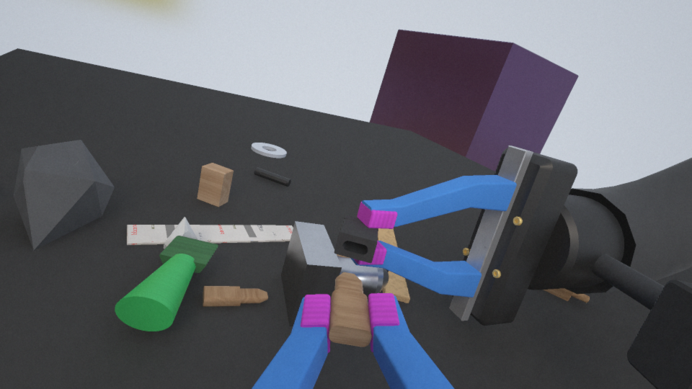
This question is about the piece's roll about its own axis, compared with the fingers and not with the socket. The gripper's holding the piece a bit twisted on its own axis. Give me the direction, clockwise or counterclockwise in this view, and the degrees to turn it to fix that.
Counterclockwise, 12°
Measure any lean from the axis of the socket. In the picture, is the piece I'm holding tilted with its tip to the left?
Yes
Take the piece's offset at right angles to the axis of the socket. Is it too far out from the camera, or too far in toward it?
Too far out from the camera, 7.8 mm.
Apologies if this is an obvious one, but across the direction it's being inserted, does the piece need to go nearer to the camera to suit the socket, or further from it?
nearer
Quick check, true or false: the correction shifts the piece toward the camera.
True
